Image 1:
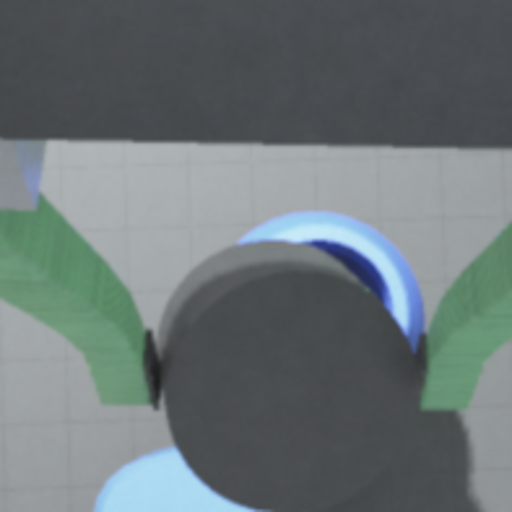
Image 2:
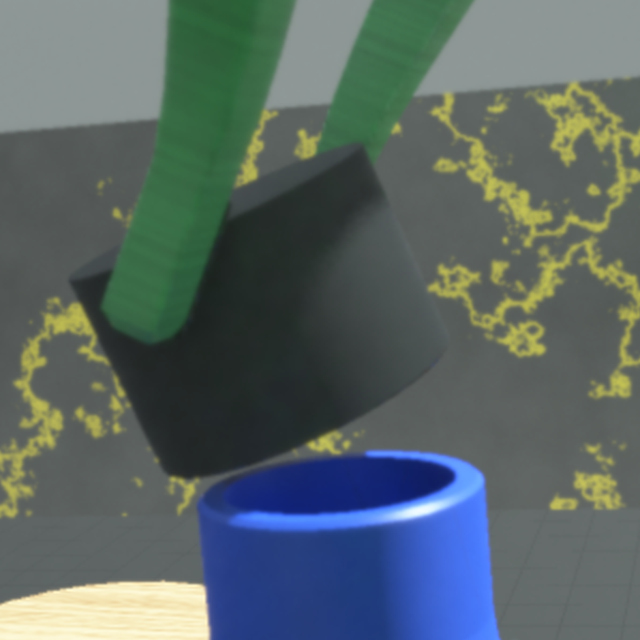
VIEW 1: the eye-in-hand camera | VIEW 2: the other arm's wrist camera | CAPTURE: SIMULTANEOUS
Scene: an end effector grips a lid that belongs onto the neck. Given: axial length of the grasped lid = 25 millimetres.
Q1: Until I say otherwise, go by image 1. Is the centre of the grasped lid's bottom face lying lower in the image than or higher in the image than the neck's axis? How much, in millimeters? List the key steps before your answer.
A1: Lower end at x=268, y=348, neck at x=319, y=313
Gap along the axis ≈ 7.9 mm
Pushed straight on, it lands at x=269, y=349
Its miss has a component of 35.5 px down in the image
Scale that way ≈ 5.69 px/mm
Offset = 35.5 / 5.69 = 6.2 mm
Final answer: 6.2 mm lower
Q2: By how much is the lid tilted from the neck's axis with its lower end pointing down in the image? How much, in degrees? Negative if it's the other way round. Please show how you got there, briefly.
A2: Lower end at x=268, y=348
20 mm back along its center line: x=289, y=385
If it were straight, that would be at x=265, y=345
The difference has a component of 39.9 px down in the image
At about 6.69 px/mm, that's 39.9 / 6.69 = 6.0 mm
Its upper end leans asin(6.0 / 20) = 17° that way, so its lower end points up in the image
Final answer: -17
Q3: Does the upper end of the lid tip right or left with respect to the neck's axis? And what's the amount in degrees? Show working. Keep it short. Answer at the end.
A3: Lower end at x=268, y=348
20 mm back along its center line: x=289, y=385
If it were straight, that would be at x=265, y=345
The difference has a component of 23.5 px right
At about 6.69 px/mm, that's 23.5 / 6.69 = 3.5 mm
Its upper end leans asin(3.5 / 20) = 10° that way, so its lower end points left
Final answer: 10 degrees right
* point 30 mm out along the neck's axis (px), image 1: x=324, y=302
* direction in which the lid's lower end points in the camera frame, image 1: [-0.21, -0.26, 0.94]
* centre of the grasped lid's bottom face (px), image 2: x=306, y=400
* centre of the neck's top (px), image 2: x=340, y=483
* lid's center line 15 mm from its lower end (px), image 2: x=253, y=287
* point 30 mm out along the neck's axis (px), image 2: x=318, y=217
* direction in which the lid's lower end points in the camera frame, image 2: [0.41, 0.90, 0.17]
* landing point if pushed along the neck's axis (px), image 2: x=312, y=465
